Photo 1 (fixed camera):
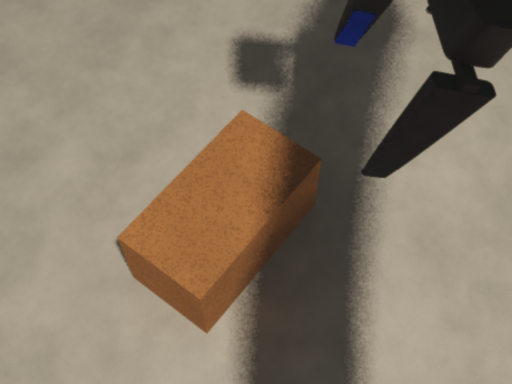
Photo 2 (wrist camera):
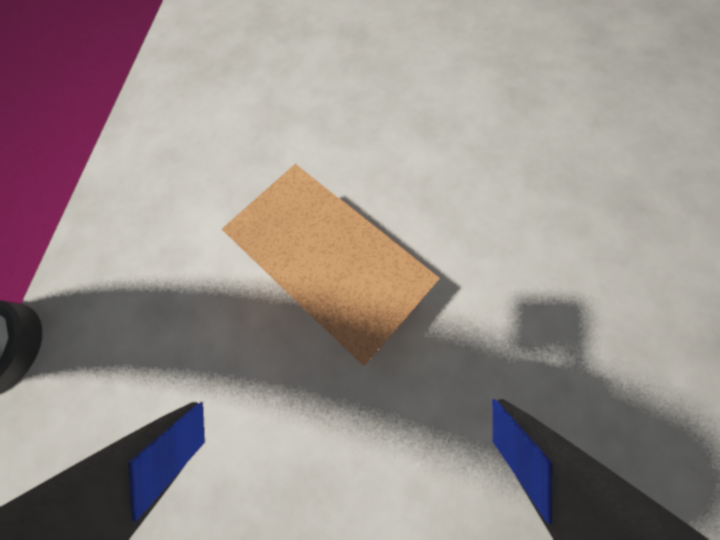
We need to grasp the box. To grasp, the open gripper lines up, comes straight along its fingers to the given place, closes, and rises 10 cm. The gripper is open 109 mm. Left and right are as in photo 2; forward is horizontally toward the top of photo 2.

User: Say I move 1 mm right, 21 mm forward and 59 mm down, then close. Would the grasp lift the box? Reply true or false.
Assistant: false
